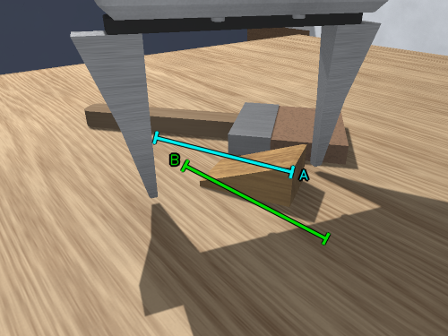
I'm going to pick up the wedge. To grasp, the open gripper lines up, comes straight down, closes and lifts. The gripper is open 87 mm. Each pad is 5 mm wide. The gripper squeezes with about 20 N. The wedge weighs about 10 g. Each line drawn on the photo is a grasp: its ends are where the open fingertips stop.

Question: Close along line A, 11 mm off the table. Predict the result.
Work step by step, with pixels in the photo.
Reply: Open fingertips: (155, 137) and (291, 172)
Way in: a finger hits the wedge at (297, 154).
Answer: A finger hits the wedge on the way in.
